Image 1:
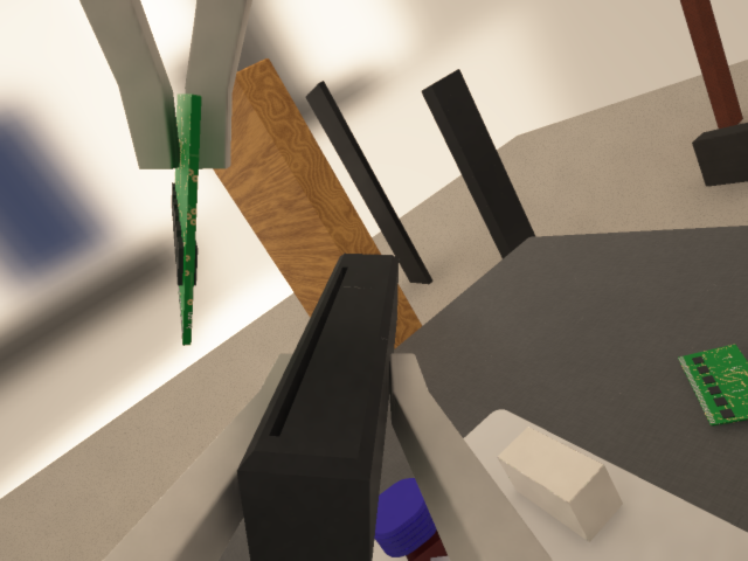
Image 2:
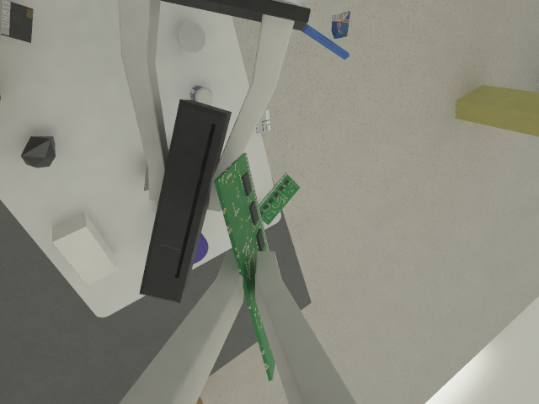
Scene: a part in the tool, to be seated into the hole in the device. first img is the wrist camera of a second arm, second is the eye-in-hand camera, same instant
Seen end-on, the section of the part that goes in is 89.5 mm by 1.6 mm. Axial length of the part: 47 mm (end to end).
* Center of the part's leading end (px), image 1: (179, 271)
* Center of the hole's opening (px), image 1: (321, 324)
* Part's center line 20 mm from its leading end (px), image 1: (181, 200)
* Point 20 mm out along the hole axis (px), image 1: (317, 258)
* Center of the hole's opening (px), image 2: (193, 206)
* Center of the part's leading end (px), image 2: (264, 237)
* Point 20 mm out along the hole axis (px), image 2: (186, 219)
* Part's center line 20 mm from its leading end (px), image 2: (258, 257)
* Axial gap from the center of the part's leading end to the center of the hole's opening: 14.0 mm
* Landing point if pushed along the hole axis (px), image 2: (264, 227)
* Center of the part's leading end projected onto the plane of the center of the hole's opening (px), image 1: (187, 315)
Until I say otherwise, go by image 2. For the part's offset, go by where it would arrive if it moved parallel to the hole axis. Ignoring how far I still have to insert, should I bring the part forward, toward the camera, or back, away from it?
I should bring it forward.
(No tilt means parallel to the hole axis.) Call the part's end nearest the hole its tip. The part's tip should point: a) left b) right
a
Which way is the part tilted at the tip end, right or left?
Right
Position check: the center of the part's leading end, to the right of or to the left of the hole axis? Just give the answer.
Right
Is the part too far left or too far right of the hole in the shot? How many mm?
Right, 40.0 mm
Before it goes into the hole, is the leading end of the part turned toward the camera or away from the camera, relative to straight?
toward
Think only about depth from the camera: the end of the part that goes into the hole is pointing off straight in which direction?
Toward the camera
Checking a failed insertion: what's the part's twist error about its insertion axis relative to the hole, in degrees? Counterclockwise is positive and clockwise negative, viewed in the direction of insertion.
28°
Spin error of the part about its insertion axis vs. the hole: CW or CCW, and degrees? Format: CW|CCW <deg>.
CCW 28
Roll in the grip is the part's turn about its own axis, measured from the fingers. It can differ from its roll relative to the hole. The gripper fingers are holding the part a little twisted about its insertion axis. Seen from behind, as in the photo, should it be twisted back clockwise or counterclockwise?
Clockwise
